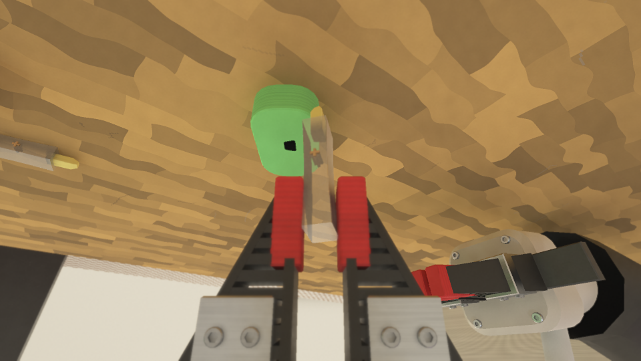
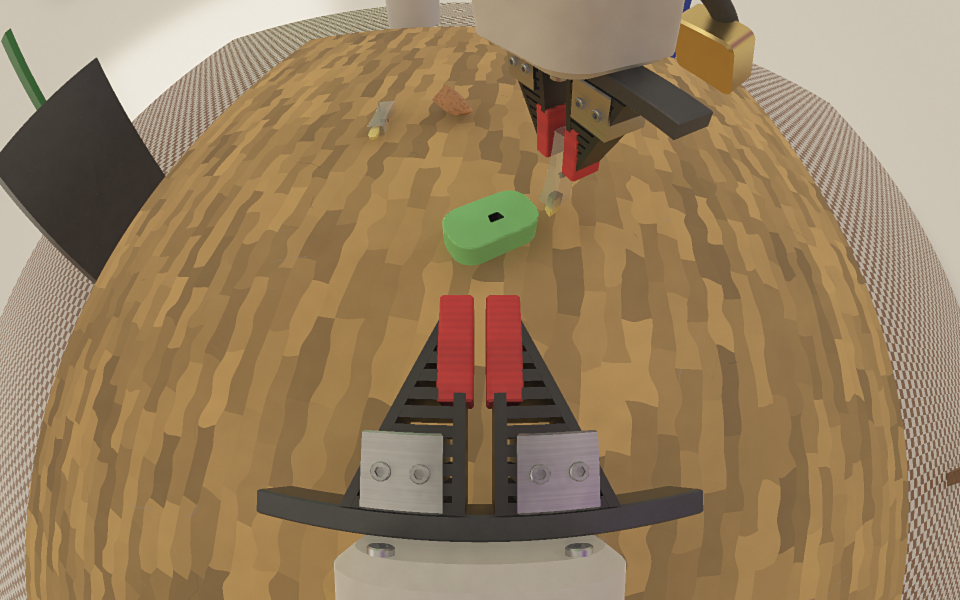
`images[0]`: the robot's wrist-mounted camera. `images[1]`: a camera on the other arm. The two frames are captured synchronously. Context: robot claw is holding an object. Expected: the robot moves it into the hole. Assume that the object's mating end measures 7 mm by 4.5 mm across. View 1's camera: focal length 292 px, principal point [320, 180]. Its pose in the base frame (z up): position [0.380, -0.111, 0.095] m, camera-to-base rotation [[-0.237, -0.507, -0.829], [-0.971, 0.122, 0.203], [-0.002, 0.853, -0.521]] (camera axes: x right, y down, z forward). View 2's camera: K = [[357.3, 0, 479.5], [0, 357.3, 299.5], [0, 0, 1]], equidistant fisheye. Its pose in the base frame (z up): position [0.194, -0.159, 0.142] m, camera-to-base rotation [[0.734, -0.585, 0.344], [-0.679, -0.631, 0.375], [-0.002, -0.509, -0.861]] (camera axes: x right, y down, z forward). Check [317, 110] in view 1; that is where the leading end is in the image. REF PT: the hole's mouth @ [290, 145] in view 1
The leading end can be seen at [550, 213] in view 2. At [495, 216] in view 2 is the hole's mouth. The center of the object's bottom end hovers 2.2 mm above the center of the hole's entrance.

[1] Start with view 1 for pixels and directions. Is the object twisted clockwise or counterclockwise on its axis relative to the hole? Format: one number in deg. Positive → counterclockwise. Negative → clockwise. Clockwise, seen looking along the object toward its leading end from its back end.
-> 13
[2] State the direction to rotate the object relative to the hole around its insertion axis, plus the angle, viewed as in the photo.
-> clockwise, 13°
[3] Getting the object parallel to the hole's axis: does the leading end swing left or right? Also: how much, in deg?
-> 1° right
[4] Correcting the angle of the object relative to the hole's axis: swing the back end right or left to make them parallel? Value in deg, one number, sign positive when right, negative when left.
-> -1
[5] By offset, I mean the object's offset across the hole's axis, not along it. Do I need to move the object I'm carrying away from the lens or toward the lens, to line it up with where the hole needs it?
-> I need to move it away from the lens.
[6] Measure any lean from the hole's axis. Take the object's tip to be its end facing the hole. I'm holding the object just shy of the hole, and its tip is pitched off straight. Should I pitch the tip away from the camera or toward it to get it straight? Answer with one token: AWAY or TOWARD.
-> TOWARD
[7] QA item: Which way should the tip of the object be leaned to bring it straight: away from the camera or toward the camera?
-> The tip should be leaned 2° toward the camera.
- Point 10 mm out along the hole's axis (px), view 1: [288, 164]
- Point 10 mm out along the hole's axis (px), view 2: [495, 202]
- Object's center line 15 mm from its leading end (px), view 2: [556, 191]
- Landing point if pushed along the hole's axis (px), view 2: [549, 216]
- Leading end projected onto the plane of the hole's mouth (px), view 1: [317, 106]
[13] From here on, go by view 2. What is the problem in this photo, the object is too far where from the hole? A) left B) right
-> B
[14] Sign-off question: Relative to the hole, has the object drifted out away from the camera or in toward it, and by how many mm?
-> Out away from the camera, 5 mm
